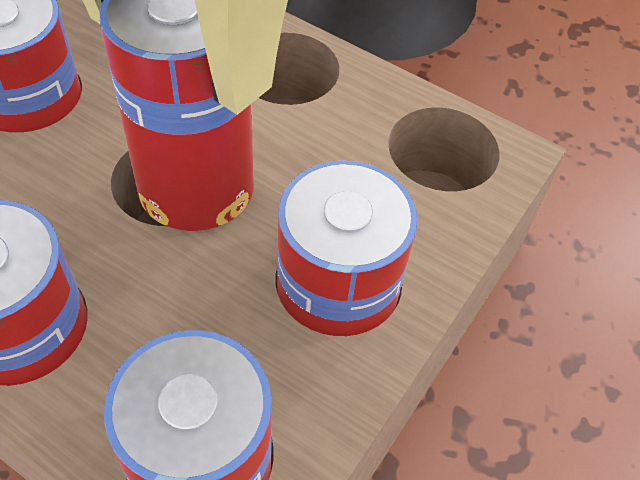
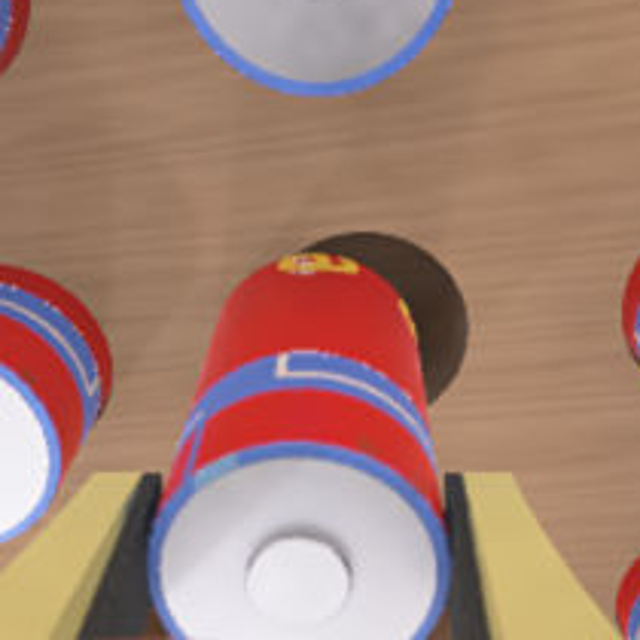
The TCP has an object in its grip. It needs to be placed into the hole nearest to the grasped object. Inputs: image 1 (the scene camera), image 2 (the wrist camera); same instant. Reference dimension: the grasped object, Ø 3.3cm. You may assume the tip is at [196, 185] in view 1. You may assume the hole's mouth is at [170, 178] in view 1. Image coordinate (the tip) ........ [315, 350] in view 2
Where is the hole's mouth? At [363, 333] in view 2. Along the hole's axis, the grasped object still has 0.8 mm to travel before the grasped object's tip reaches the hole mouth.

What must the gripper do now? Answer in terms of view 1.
Shift the object 7 mm to the left and 5 mm away from the viewer. Then slide it straight in.
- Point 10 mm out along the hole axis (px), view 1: [166, 156]
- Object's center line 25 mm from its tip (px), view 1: [188, 124]
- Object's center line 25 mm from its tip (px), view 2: [310, 422]
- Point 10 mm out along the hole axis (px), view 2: [363, 358]
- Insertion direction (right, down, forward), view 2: [0.00, -0.43, 0.90]
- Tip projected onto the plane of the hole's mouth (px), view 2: [315, 348]
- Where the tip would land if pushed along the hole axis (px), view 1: [196, 187]

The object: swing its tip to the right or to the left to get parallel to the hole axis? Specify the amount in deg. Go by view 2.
Right, 1°
